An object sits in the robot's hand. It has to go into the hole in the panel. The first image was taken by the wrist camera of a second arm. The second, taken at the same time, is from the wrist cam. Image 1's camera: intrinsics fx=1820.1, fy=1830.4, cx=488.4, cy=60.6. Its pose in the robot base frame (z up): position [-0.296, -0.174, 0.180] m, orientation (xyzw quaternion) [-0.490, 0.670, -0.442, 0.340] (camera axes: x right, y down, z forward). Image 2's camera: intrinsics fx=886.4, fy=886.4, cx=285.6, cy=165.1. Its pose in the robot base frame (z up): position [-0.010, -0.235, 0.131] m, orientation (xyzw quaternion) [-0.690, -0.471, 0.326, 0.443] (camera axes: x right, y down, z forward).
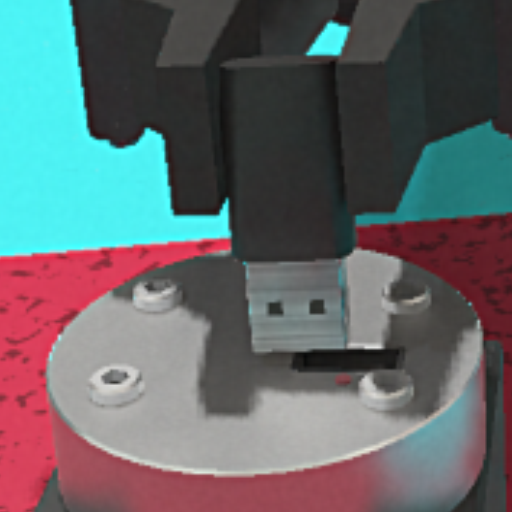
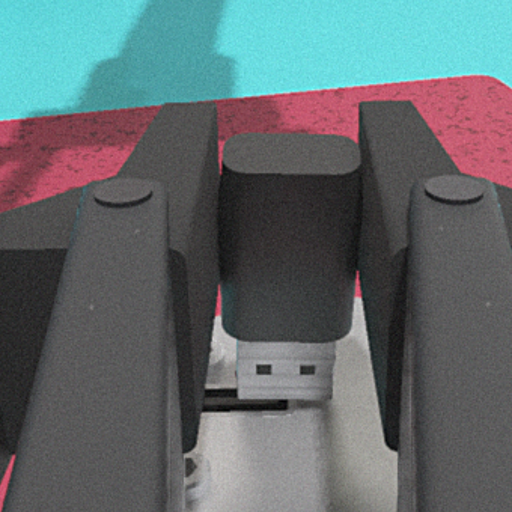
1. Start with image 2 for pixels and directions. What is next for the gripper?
Swing the object's top 2.3° to the left and 12.6° further from the camera, pivoting on its bottom. Shift the object 6 mm to the left. Then guide it straight in.
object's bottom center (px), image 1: (302, 346)
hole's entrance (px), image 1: (348, 358)
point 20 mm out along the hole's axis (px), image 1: (340, 216)
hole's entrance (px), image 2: (240, 399)
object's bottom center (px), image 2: (284, 386)
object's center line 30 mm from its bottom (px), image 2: (290, 201)
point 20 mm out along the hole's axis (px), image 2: (231, 263)
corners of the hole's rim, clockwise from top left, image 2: (194, 389), (288, 386), (288, 411), (190, 413)
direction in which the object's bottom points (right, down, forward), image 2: [-0.02, 0.81, 0.58]
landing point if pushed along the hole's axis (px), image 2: (285, 397)
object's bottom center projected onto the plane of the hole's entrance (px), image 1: (303, 358)

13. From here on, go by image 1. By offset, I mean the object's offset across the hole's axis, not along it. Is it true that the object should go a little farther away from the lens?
No

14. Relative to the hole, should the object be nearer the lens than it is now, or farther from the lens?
Nearer
